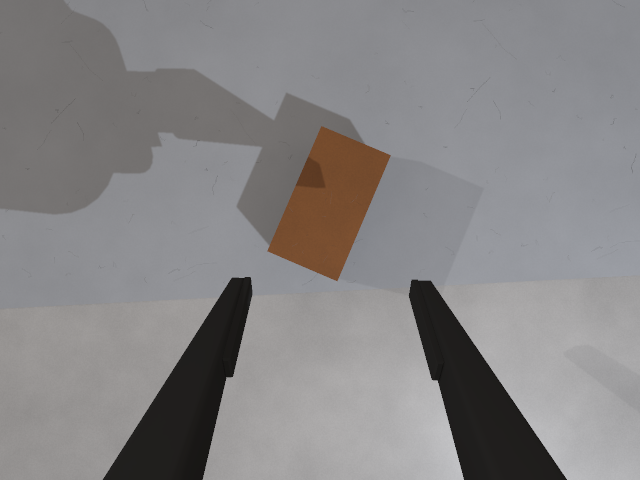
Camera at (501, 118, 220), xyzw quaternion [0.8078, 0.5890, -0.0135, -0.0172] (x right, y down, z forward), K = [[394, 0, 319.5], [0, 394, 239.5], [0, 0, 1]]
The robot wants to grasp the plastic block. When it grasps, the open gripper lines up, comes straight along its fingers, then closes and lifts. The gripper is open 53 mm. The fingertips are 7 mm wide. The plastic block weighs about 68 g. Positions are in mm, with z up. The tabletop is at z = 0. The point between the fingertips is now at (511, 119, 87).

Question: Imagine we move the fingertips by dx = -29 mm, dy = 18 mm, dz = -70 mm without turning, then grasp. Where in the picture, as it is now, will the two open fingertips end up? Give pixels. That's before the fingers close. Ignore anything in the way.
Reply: (292, 211) and (395, 213)

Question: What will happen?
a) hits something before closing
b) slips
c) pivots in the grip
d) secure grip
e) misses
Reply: a
